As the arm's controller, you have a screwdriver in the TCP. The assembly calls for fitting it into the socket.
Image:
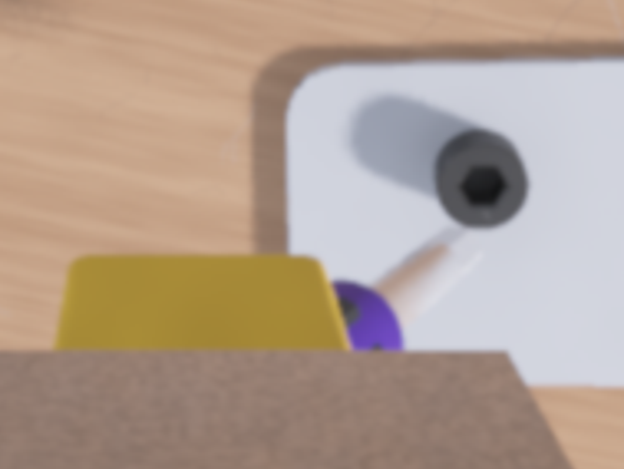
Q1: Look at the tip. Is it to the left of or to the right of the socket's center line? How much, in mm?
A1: 5.1 mm left
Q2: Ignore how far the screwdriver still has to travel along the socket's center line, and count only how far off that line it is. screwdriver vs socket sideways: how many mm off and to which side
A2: 5.1 mm, left
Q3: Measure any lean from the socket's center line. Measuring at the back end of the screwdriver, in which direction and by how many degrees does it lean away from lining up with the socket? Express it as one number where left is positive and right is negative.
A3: +20°
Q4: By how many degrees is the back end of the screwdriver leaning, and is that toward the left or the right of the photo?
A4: 20°, toward the left.
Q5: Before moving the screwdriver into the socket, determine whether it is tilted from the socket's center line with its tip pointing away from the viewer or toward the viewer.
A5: Away
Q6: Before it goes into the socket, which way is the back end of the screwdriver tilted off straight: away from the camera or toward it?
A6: The back end is tilted 8° toward the camera.
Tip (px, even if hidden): (459, 247)
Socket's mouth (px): (482, 187)
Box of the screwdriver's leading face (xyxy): [439, 228, 478, 266]
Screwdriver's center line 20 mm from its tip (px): (408, 287)
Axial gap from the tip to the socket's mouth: 27.1 mm
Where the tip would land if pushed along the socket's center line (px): (448, 189)
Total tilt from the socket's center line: 21°
